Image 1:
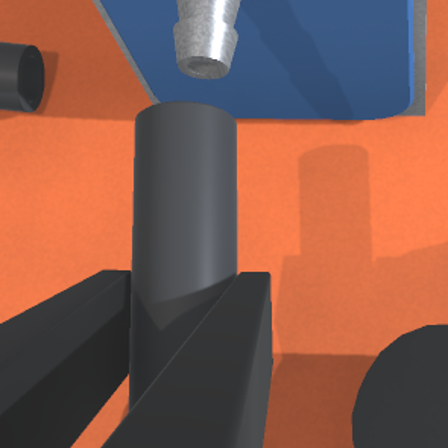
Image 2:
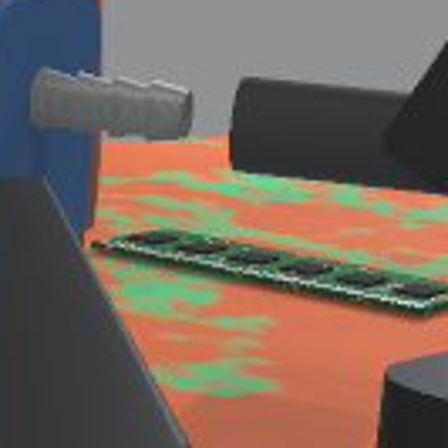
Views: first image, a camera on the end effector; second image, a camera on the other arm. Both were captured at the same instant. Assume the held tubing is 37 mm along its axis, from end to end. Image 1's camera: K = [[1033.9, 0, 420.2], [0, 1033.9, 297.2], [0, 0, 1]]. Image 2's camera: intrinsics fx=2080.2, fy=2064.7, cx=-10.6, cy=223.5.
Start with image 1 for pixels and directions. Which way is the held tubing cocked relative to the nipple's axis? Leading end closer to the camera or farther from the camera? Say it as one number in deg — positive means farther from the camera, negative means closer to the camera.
1
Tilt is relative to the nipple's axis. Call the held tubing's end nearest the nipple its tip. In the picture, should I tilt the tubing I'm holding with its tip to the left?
No
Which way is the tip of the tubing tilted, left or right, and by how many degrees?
Left, 3 degrees
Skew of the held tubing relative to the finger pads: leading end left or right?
left
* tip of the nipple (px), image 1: (203,68)
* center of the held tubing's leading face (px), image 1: (186,121)
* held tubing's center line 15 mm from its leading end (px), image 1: (185,242)
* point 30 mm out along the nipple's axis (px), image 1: (185,312)
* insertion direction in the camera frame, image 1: [0.01, -0.97, 0.25]
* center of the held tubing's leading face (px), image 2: (238,123)
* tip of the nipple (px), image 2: (187,115)
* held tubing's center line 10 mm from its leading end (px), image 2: (321,132)
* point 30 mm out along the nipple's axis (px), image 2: (433,143)
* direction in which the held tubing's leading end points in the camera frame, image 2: [-0.95, -0.12, 0.28]
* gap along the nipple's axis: 7 mm
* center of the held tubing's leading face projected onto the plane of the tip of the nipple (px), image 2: (183,117)
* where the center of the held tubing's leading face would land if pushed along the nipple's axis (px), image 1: (190,68)
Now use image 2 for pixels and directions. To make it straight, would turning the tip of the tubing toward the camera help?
No
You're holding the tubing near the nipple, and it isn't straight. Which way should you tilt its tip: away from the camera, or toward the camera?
away
